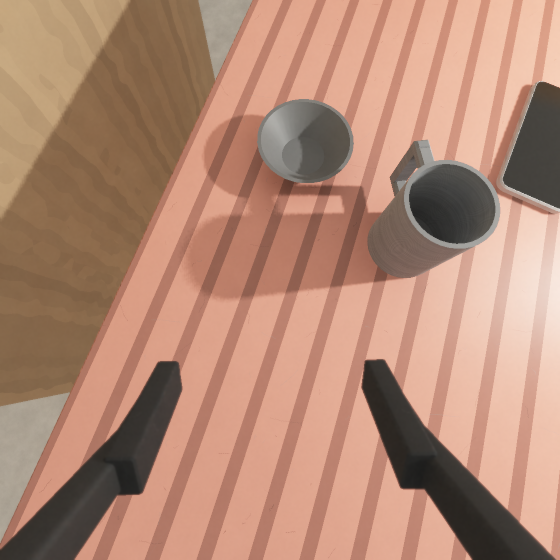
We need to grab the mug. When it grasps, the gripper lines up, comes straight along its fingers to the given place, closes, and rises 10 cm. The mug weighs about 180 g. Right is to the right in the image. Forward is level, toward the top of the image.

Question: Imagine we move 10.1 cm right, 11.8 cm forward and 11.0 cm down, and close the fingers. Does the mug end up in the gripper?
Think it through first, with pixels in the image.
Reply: Open fingertips: [364, 205] and [441, 205]
Their height above the table: 6.2 cm
Way in: clear.
The fingers overlap it by 3.2 cm from their tips.
Width at the pads: 0.7 cm
Once gripped, the pads press on it about 15° from head-on.
Weight: about 180 g
Center of mass: [418, 222]
The pads can hold that.
Answer: Yes.

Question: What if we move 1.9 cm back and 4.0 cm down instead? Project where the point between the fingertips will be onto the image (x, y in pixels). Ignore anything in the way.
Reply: [272, 412]

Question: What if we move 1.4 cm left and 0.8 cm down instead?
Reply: [234, 373]

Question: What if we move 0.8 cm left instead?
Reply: [249, 374]

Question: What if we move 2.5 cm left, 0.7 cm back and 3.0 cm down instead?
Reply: [214, 387]
